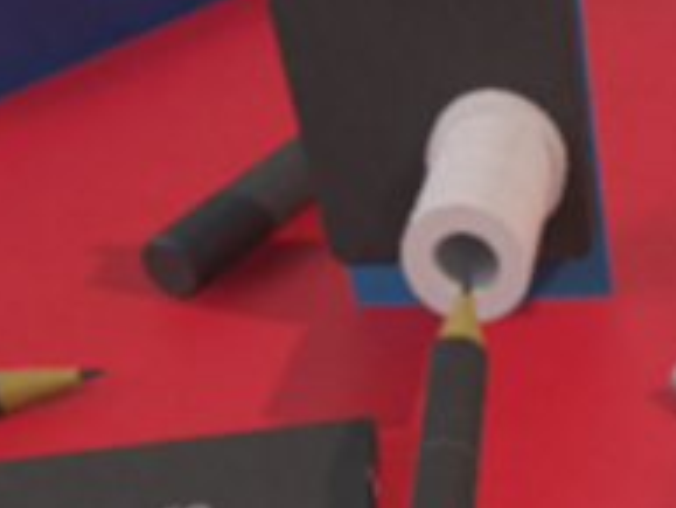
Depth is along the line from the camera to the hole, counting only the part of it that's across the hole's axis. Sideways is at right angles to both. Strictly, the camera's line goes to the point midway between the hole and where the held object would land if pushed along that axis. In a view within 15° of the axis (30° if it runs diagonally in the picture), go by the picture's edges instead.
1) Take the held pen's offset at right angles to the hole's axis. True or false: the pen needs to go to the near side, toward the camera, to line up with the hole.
True
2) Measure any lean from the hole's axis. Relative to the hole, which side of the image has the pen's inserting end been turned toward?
Left
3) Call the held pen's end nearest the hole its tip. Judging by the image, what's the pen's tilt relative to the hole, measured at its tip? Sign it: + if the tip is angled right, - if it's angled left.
-6.5°
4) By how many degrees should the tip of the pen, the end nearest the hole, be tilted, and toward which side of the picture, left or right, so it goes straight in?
6.5° to the right
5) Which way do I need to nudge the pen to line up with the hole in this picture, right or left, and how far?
Left, 1.0 mm
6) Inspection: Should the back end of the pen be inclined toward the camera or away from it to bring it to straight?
The back end should be inclined 9.6° toward the camera.
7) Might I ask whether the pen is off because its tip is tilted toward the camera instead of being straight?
Yes
